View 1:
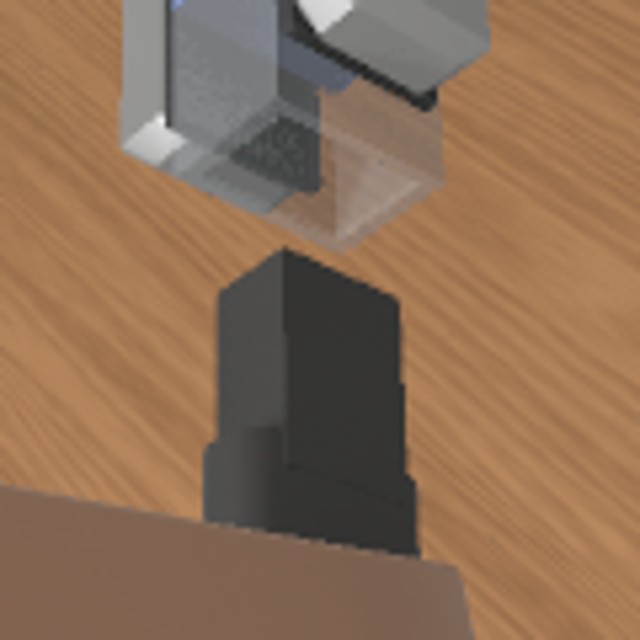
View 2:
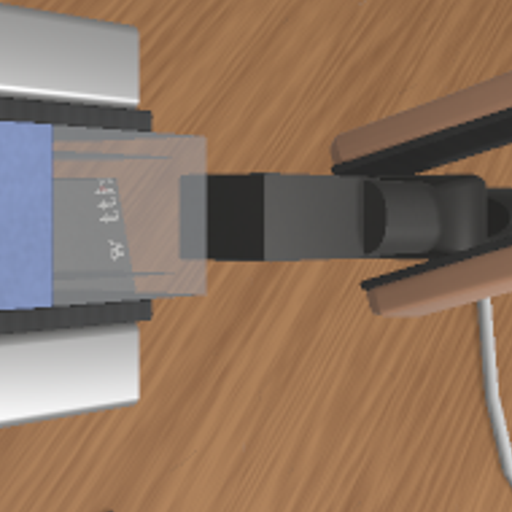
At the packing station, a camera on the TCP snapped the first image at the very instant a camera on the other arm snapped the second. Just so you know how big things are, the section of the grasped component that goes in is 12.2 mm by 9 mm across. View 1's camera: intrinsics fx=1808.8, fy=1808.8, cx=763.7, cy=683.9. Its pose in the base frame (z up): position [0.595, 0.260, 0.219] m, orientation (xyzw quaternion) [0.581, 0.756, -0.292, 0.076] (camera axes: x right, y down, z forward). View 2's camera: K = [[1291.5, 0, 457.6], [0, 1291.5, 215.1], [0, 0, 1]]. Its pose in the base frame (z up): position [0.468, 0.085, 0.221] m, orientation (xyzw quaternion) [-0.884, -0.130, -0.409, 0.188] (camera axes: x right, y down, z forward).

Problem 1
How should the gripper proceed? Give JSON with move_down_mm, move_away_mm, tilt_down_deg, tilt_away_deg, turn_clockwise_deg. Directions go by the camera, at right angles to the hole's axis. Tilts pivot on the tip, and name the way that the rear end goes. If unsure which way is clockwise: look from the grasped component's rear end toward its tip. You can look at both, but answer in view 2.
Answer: {"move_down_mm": -0.2, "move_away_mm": 0.5, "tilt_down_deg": 0, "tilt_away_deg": 0, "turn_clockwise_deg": 0}
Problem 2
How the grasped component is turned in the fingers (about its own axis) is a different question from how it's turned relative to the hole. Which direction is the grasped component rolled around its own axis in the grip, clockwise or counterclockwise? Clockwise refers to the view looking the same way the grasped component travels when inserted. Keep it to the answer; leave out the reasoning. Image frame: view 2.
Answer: counterclockwise
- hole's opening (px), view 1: [311, 181]
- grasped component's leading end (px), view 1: [309, 293]
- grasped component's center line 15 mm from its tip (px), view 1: [313, 451]
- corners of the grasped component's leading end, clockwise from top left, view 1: [220, 290], [283, 246], [395, 296], [332, 337]
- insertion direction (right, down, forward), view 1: [-0.11, -0.94, 0.33]
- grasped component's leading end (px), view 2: [220, 217]
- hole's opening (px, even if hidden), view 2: [136, 215]
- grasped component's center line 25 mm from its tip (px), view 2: [362, 217]
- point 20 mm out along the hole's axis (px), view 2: [270, 215]
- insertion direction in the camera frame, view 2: [-0.52, 0.00, -0.85]
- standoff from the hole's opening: 11.4 mm
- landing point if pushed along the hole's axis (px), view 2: [139, 217]
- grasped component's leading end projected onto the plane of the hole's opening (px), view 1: [306, 180]
